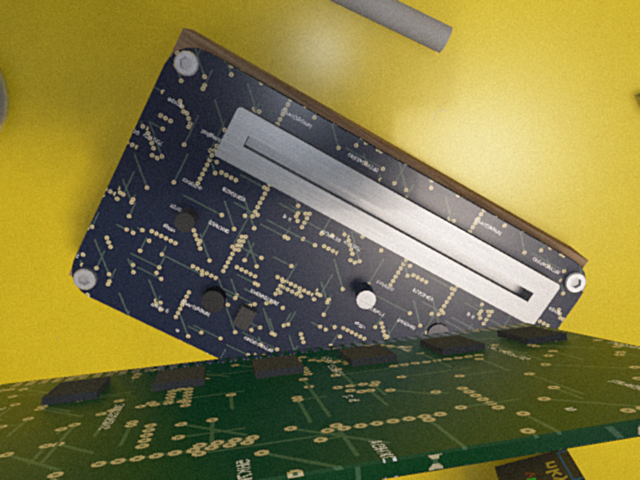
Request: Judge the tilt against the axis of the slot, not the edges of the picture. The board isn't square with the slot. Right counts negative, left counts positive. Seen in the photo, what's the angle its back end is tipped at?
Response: -13°
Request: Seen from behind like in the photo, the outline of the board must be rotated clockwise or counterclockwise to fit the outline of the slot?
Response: clockwise
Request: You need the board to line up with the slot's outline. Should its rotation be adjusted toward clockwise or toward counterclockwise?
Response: It should be adjusted toward clockwise.
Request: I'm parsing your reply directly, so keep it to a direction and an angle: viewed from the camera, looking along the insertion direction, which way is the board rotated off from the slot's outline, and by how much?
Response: counterclockwise 32°
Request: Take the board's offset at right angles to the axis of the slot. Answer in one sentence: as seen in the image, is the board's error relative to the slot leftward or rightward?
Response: Its error is leftward.
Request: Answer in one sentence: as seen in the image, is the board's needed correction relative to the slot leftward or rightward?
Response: Its needed correction is rightward.
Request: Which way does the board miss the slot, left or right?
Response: left
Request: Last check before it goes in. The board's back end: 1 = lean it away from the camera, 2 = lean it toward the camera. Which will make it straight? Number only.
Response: 1
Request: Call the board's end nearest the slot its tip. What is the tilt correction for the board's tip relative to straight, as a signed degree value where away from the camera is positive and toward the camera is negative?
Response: -14°
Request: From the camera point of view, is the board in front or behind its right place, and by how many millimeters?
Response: Behind, 1 mm
